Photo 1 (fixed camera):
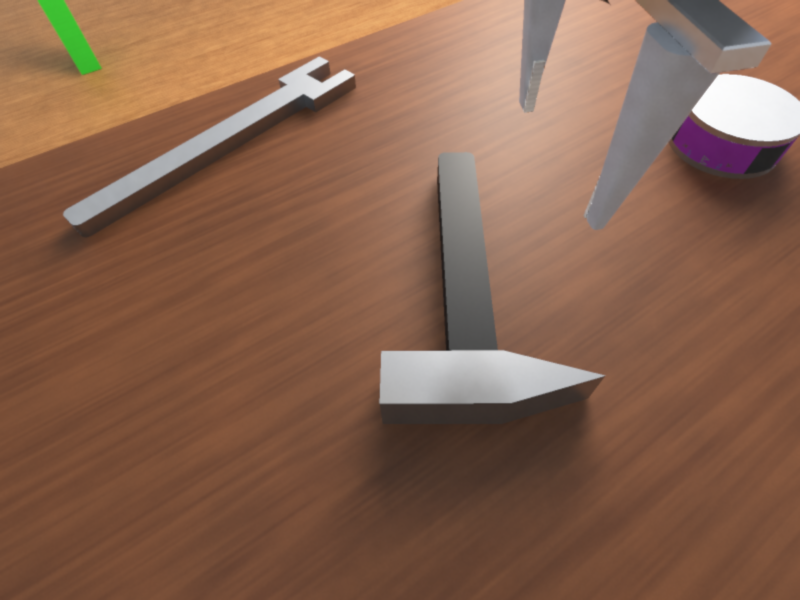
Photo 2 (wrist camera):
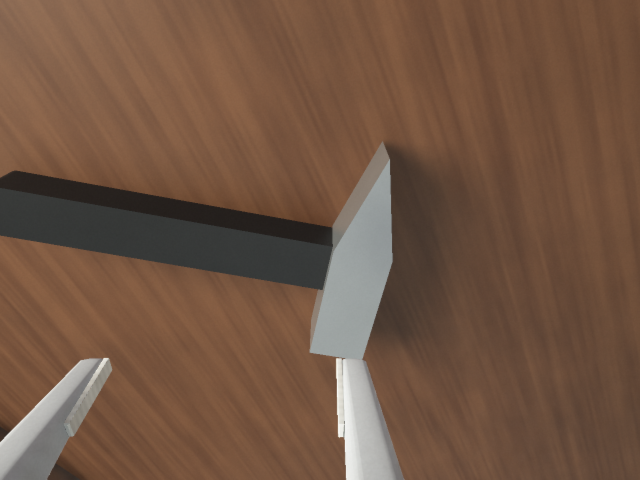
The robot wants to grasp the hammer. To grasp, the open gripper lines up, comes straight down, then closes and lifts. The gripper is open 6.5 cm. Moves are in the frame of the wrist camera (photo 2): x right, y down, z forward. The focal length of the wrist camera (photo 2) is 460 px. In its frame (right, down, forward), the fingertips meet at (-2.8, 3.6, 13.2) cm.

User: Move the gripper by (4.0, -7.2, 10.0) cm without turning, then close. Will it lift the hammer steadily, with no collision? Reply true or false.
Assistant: false

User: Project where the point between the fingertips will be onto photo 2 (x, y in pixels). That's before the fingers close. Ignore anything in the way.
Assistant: (344, 167)

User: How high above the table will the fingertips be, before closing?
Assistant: 0.6 cm
